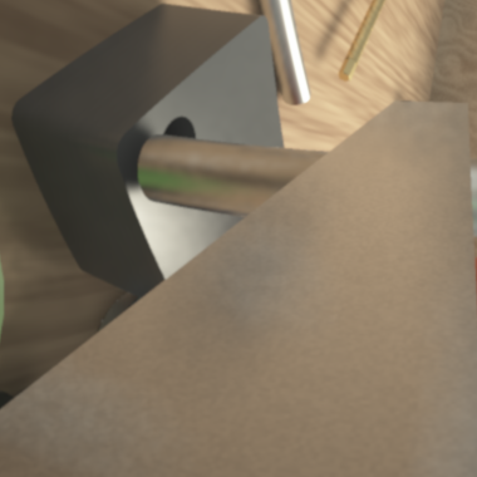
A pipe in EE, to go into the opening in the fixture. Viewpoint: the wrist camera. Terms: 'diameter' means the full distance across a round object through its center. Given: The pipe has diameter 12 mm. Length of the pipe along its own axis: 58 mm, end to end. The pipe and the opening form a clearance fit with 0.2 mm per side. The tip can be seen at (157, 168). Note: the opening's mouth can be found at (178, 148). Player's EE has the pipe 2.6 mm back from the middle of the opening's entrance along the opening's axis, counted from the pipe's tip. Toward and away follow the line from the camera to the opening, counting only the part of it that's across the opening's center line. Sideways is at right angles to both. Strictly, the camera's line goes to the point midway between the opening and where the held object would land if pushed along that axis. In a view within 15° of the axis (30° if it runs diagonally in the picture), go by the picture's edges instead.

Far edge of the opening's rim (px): (194, 153)
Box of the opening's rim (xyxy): [159, 116, 196, 179]
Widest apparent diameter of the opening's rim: 64 px
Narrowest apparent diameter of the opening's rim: 36 px
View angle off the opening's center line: 55°
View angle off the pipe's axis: 55°
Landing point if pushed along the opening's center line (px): (146, 164)
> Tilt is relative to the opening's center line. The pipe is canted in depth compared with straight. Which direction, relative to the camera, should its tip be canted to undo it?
Away from the camera
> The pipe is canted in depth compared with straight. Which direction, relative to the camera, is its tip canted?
Toward the camera
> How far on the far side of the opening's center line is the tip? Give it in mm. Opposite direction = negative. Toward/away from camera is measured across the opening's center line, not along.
-9
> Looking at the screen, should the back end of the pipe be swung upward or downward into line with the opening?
downward
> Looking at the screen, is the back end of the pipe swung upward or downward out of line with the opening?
upward
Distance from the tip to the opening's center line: 10 mm
